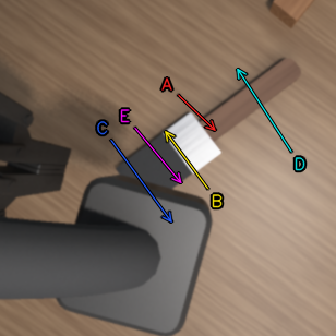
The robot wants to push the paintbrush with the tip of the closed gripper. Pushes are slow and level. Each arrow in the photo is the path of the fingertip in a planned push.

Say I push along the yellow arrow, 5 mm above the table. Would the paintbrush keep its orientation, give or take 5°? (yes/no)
no
